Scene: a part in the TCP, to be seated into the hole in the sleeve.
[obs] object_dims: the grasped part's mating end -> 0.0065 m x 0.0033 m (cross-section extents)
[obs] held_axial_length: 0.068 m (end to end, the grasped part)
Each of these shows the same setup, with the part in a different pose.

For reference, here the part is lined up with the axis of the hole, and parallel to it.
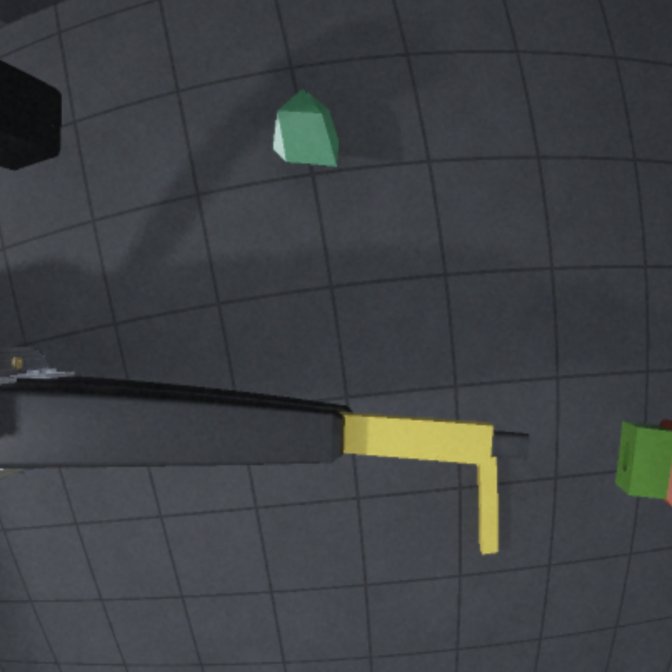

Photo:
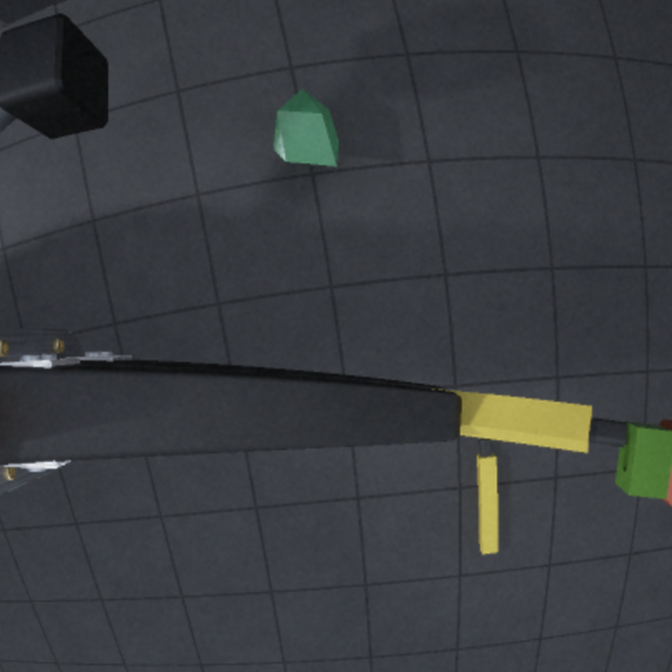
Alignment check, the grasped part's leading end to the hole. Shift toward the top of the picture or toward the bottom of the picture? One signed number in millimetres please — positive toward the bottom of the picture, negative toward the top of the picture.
5.2
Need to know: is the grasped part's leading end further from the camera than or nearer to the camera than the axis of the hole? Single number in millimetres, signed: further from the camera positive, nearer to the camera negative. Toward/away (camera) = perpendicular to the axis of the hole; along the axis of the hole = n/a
-1.0
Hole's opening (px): [626, 456]
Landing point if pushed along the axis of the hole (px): [628, 435]

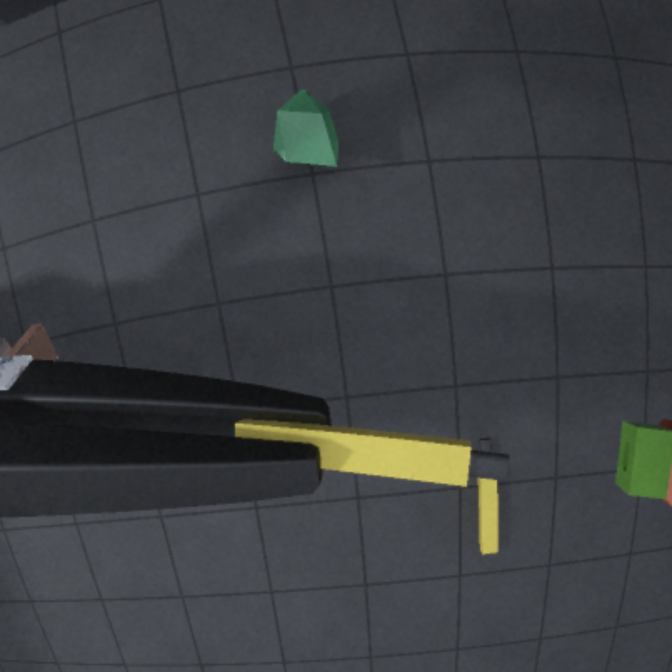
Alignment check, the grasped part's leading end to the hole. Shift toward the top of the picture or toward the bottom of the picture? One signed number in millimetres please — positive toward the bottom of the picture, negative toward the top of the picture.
-5.5
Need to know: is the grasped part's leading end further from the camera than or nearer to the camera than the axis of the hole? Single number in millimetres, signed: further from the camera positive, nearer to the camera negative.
-4.2
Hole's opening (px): [626, 456]
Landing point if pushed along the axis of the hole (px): [629, 480]

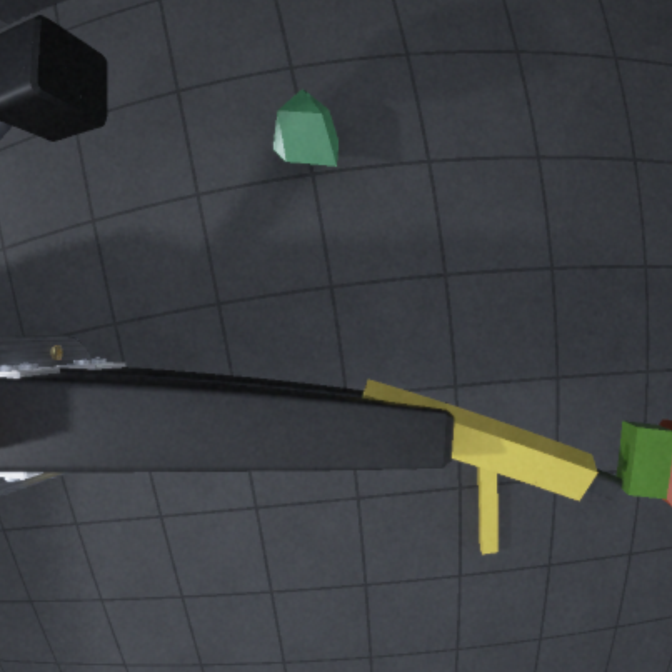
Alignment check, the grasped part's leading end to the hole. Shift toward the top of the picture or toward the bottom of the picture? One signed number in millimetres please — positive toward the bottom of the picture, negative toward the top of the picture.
-8.1
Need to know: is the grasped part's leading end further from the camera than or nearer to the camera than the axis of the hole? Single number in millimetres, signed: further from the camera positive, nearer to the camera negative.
2.0
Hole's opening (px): [626, 456]
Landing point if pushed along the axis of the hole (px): [621, 489]

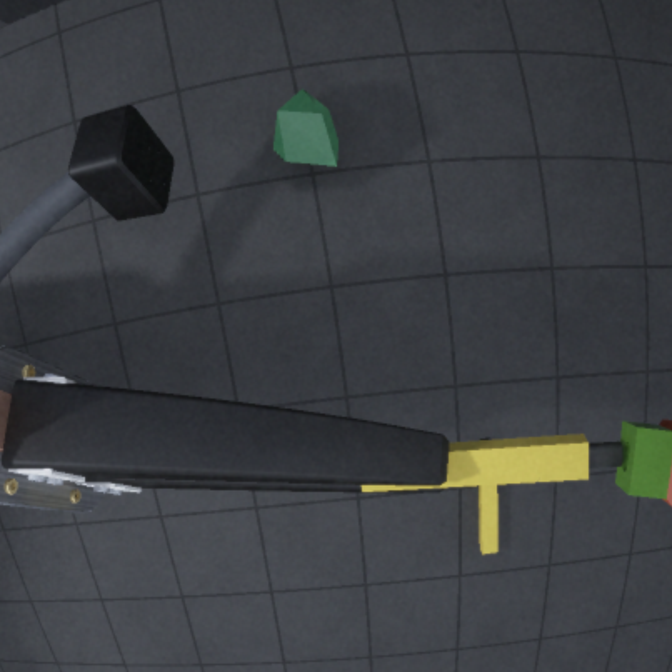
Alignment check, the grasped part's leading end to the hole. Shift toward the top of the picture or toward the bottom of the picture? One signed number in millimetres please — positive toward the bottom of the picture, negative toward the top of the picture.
0.5
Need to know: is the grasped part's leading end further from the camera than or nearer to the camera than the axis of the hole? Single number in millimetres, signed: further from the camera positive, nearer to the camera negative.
2.4
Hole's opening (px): [626, 456]
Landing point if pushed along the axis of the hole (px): [623, 454]

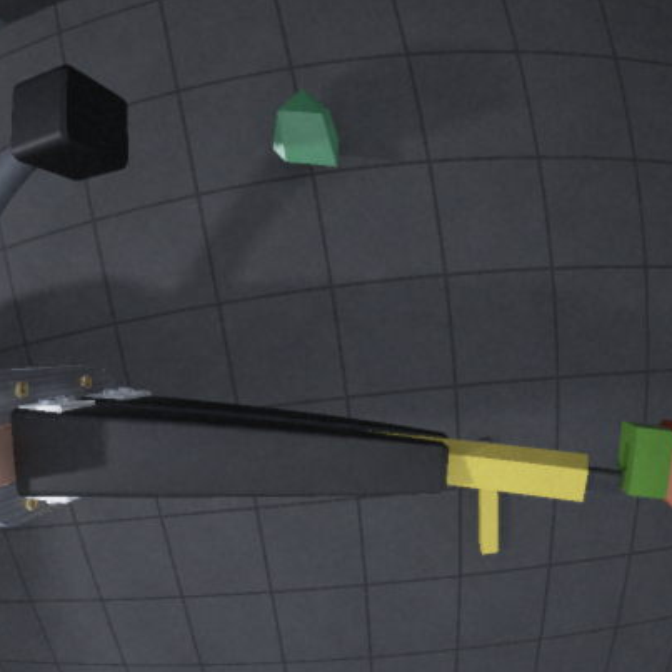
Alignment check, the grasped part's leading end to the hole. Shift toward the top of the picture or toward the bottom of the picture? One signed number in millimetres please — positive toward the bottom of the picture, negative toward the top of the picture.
-6.4
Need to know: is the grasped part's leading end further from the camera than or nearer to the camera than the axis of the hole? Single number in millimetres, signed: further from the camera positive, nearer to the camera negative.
1.6
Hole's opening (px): [626, 456]
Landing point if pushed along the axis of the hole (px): [622, 482]

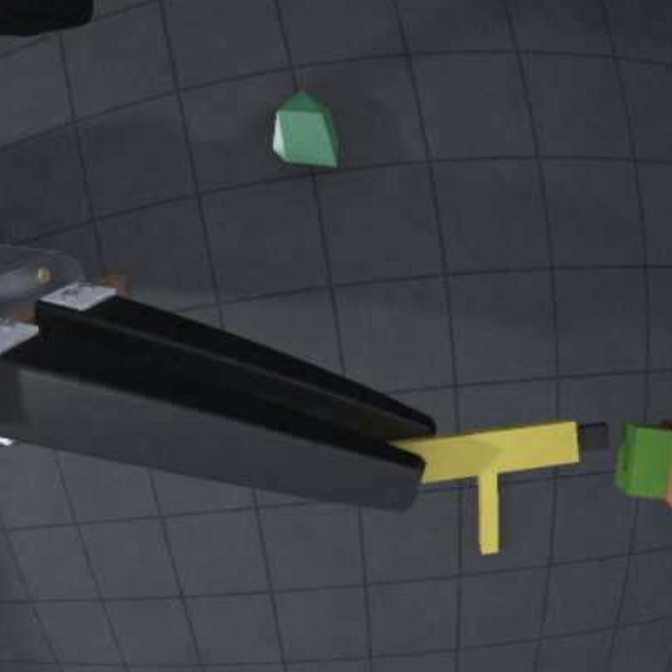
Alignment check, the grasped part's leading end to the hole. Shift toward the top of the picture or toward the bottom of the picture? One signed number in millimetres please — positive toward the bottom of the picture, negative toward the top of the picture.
4.7
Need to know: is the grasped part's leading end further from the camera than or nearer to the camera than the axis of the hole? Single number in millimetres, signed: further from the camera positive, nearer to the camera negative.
-2.1
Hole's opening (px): [626, 456]
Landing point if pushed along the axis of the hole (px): [630, 437]
